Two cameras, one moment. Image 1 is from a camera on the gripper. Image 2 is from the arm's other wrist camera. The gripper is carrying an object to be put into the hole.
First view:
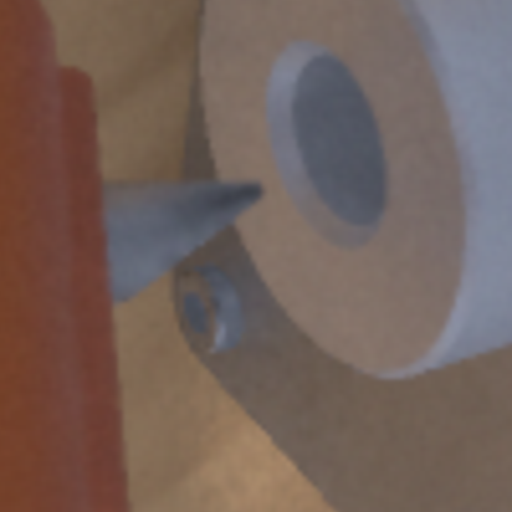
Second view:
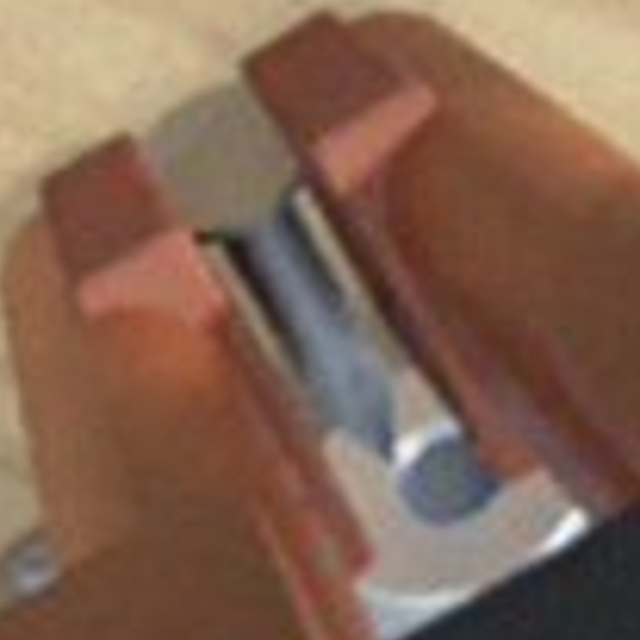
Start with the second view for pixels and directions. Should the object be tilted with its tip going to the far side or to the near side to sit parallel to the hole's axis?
Near side
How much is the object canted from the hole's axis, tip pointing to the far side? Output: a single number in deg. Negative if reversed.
+3.5
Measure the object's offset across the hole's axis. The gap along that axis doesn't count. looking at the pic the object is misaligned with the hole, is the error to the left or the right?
to the left
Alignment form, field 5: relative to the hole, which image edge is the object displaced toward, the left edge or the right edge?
Left edge
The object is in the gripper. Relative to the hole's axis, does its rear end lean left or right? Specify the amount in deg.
0.4 degrees right
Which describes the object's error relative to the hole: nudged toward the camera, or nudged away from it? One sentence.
It's nudged away from the camera.
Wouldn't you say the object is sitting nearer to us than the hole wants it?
No
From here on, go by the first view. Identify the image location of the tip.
(258, 189)
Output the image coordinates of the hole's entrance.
(325, 145)
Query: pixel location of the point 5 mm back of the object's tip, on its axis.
(161, 223)
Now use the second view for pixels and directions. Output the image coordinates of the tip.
(391, 458)
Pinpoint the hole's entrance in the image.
(448, 470)
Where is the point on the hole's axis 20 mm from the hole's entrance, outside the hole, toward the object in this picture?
(337, 274)
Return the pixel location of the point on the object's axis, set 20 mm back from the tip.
(285, 273)
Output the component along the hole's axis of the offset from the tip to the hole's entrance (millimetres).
2.0
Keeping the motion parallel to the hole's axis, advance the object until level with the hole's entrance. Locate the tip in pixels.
(401, 476)
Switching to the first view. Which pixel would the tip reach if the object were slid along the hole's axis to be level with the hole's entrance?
(297, 177)
